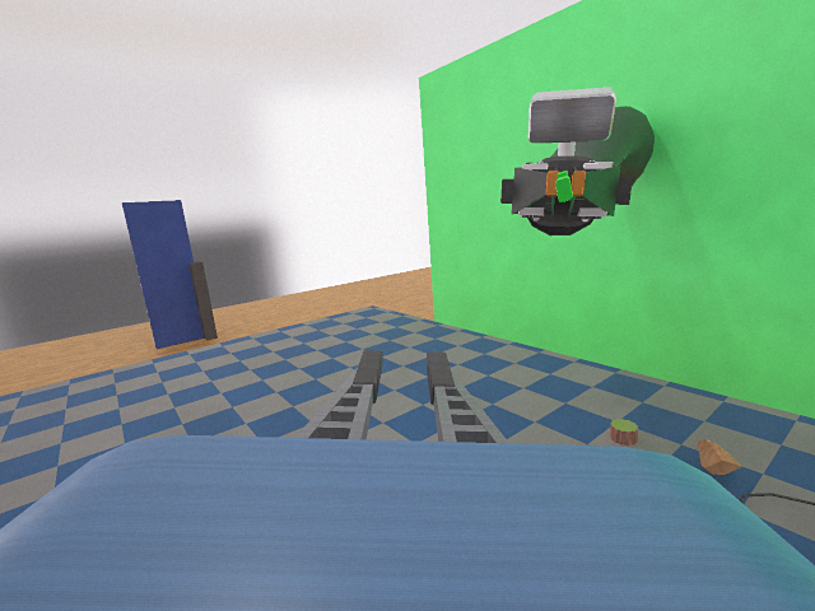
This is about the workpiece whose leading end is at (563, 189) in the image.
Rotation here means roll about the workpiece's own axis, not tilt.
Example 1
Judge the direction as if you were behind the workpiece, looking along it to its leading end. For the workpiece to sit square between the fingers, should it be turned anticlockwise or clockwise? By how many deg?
anticlockwise, 16.2 degrees
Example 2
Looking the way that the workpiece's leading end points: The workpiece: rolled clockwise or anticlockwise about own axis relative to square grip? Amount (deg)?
clockwise, 16.2 degrees
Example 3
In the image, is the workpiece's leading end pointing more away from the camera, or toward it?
toward
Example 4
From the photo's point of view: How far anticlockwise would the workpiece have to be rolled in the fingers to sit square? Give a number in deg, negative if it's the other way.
-16.2
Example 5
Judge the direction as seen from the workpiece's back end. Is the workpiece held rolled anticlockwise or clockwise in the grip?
clockwise
